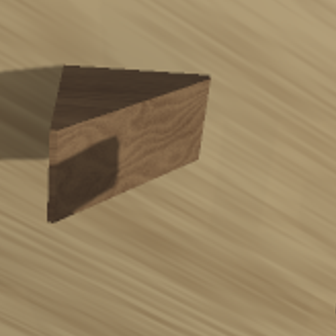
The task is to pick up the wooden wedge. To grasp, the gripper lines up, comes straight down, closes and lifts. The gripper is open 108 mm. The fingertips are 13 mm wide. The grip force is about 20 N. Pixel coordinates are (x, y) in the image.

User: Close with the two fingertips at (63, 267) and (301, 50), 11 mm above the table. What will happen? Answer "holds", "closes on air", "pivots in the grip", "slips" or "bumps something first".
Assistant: slips
